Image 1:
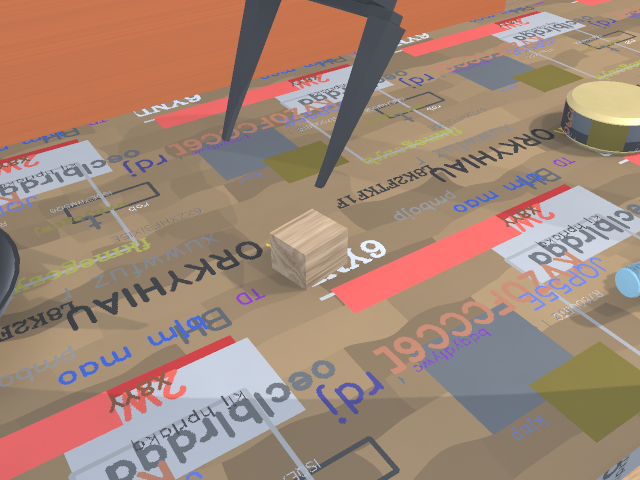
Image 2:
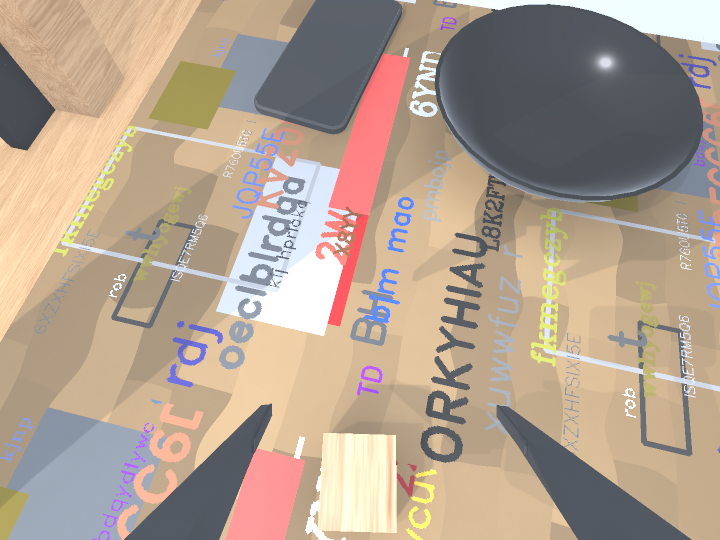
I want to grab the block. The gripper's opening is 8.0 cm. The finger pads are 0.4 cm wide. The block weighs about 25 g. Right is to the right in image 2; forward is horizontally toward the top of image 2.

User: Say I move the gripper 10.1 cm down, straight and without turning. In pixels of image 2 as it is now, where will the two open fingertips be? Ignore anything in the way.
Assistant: (302, 433) and (444, 433)

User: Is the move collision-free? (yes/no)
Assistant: no

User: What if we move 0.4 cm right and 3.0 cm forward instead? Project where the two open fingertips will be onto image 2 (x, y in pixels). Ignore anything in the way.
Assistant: (288, 327) and (496, 329)

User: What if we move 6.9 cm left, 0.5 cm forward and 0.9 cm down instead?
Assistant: (95, 397) and (306, 398)

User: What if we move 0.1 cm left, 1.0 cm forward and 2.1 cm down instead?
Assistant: (280, 390) and (475, 391)
